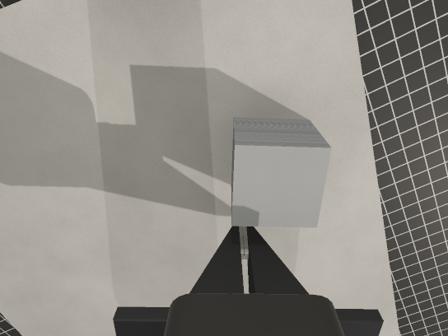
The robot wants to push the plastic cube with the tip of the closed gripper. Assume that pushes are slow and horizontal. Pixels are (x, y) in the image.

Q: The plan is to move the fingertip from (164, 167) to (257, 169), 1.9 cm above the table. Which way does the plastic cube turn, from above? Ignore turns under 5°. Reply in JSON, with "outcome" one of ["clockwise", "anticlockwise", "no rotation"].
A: {"outcome": "no rotation"}

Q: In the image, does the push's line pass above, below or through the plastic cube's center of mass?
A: Through it

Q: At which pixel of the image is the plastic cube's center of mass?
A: (273, 169)

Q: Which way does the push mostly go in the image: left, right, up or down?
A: right
